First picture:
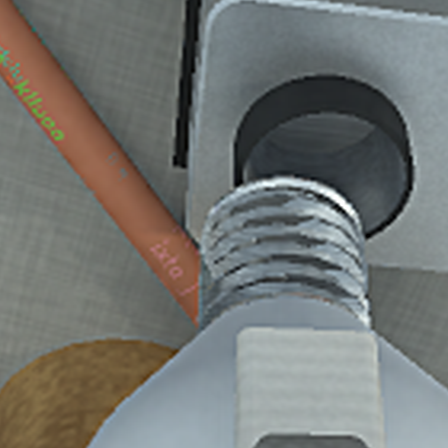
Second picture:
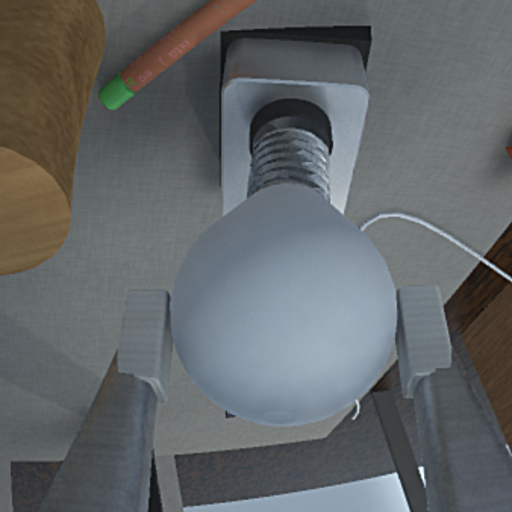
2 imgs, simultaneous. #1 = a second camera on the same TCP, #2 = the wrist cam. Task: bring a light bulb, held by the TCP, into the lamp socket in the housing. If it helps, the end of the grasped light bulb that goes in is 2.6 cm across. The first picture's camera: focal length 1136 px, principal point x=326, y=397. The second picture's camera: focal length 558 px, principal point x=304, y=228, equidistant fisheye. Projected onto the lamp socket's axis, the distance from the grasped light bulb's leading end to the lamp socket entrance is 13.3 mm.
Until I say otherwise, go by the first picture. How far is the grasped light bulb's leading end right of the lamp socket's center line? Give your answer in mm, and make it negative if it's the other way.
-7.4

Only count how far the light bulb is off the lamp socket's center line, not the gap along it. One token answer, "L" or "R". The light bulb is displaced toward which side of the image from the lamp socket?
L

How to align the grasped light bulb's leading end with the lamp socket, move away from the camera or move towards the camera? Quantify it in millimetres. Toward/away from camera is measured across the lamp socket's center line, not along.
0.5 mm away

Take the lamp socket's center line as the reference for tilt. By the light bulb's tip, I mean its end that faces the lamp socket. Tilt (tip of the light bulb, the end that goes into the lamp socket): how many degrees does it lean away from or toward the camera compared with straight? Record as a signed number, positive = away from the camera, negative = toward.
-3°

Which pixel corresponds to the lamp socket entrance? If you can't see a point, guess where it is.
x=324, y=181

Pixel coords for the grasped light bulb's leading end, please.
x=282, y=234

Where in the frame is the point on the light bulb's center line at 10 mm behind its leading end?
x=283, y=279

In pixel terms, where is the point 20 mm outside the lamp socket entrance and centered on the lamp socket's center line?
x=331, y=262

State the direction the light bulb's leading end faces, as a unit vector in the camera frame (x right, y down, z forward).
[-0.05, -0.78, 0.62]

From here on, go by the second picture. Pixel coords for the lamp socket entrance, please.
x=291, y=146

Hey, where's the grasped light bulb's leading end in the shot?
x=290, y=156

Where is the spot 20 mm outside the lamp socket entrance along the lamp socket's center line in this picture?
x=292, y=186

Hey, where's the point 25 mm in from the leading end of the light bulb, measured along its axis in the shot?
x=287, y=212

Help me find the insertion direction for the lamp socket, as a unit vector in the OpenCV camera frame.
[-0.04, -0.76, 0.65]

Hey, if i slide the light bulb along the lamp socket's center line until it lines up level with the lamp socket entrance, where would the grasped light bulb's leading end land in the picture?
x=289, y=130

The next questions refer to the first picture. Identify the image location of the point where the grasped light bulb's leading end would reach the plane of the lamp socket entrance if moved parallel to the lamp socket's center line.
x=279, y=182
